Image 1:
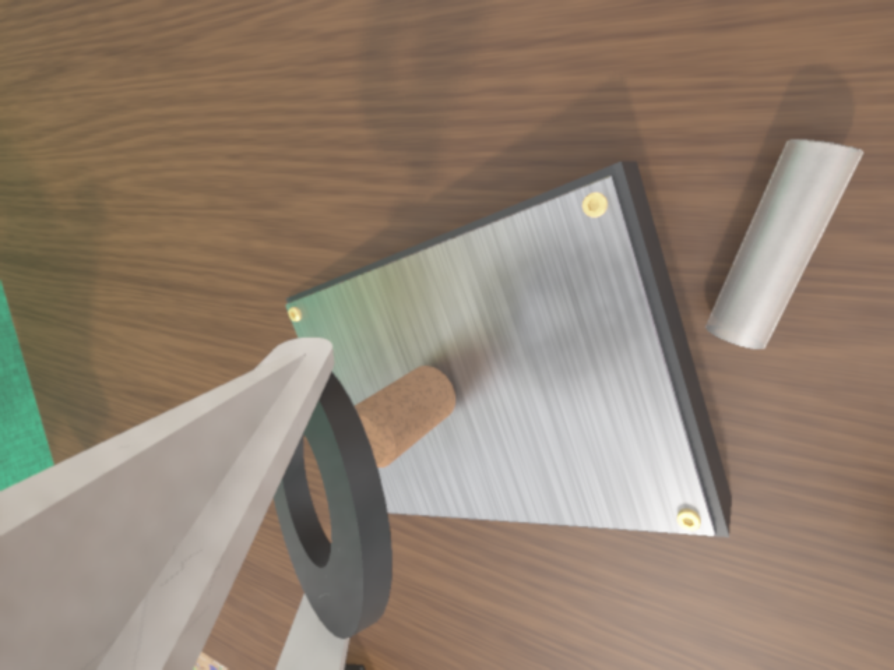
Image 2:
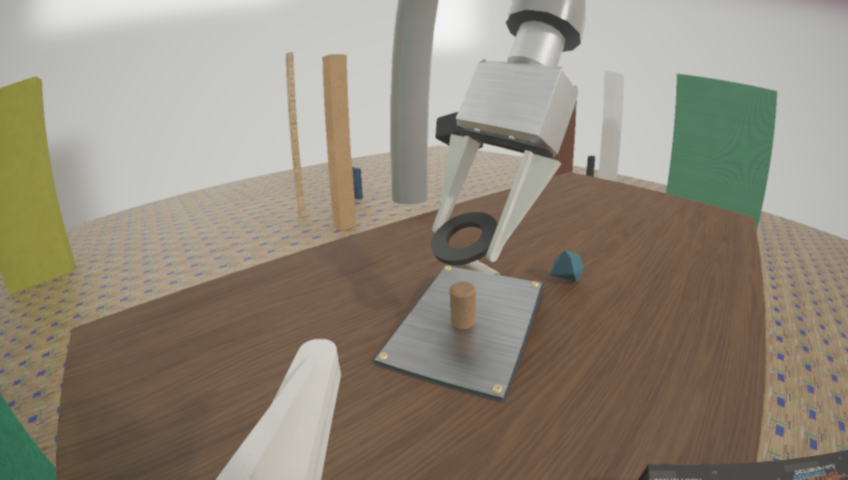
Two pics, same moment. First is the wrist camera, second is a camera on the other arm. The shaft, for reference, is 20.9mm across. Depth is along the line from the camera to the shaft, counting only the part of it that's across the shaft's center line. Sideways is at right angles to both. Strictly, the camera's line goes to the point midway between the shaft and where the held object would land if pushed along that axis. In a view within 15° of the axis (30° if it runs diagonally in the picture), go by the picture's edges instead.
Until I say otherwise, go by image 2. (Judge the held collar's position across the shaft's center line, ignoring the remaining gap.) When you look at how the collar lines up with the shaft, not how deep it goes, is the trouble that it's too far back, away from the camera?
Yes

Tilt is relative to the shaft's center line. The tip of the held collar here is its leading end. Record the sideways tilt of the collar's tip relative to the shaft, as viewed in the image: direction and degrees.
Right, 17.4°

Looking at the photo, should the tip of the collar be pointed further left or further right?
It should be pointed further left.

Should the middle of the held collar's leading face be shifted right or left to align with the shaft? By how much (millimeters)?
left, 3.2 mm

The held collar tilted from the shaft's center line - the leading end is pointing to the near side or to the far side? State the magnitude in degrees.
far side, 12.2°

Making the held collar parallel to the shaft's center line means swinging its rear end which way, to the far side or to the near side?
far side
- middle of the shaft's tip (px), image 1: (364, 440)
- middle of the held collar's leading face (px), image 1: (328, 484)
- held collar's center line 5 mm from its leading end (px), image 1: (305, 492)
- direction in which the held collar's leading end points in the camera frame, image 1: [0.79, -0.13, 0.60]
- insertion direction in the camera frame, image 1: [0.53, -0.29, 0.80]
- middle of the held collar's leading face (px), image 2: (466, 239)
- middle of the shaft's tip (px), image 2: (462, 287)
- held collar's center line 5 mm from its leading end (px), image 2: (464, 235)
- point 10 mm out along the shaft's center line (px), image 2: (462, 276)
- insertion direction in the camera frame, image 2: [0.07, 0.87, 0.48]
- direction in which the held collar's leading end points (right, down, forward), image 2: [0.38, 0.71, 0.59]
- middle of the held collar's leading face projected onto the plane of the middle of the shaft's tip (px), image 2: (466, 271)
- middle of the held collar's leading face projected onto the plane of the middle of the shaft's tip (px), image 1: (413, 420)

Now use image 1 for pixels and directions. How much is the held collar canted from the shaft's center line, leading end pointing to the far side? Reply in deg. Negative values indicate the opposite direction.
-11.9

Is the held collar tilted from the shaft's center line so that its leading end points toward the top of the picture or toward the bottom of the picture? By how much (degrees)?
down, 17.6°

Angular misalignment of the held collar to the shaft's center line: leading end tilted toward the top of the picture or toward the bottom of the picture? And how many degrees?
down, 17.6°
